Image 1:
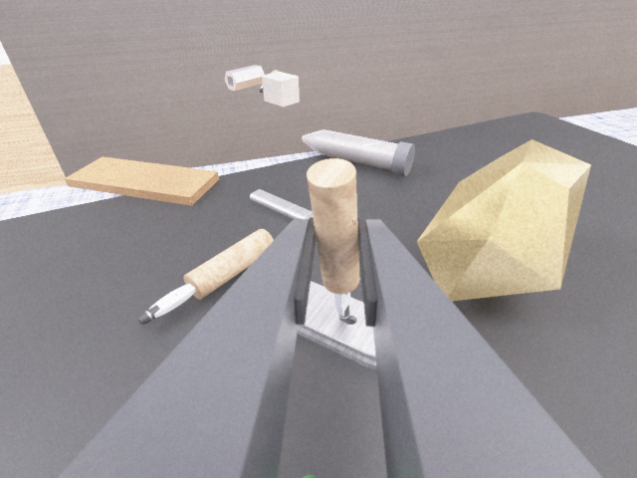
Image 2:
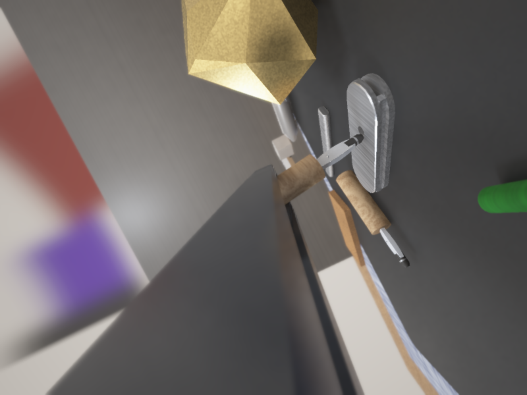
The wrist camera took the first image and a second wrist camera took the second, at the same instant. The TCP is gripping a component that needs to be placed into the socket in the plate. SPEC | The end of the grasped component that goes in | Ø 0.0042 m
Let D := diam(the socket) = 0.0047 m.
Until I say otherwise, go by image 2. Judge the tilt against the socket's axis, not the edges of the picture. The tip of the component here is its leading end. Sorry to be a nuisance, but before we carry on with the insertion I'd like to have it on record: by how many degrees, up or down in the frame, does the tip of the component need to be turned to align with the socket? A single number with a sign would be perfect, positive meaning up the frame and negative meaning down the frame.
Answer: -6.9°
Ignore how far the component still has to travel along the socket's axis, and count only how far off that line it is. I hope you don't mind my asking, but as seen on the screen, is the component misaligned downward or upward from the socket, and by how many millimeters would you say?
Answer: Downward, 2.1 mm
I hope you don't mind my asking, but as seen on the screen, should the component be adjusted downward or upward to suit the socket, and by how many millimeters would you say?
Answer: Upward, 2.1 mm
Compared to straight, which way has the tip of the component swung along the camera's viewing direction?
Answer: Away from the camera
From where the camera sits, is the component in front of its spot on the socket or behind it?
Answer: behind
